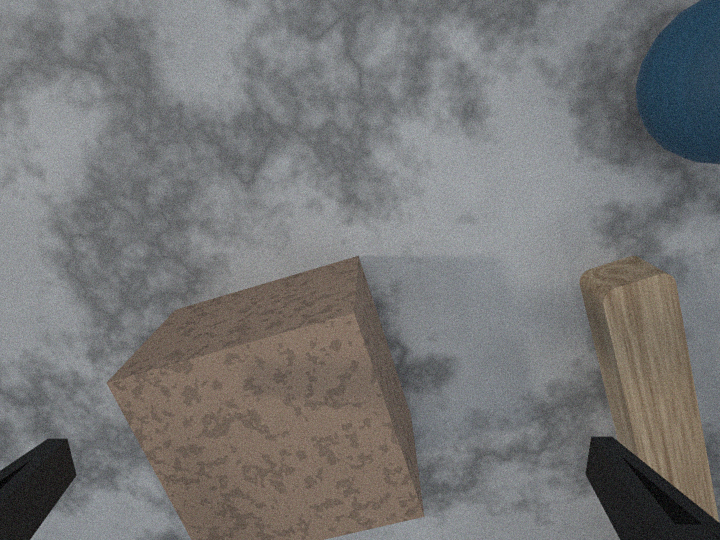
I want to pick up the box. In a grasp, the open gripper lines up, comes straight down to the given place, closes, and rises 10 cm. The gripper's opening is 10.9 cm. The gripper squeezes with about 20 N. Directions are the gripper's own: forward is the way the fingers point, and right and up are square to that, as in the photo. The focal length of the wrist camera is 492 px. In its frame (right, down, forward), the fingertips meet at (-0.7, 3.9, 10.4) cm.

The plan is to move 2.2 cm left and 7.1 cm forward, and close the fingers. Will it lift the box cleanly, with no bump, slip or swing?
Yes

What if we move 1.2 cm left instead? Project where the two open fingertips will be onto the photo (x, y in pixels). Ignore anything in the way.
(17, 457) and (530, 455)

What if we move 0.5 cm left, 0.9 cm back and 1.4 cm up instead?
(1, 424) and (587, 422)

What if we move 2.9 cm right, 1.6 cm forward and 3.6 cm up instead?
(211, 272) and (715, 266)

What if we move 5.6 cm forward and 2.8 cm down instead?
(183, 413) and (507, 411)

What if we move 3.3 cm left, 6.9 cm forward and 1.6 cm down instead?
(100, 362) and (405, 360)

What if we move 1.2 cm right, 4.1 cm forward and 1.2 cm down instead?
(198, 396) and (564, 394)
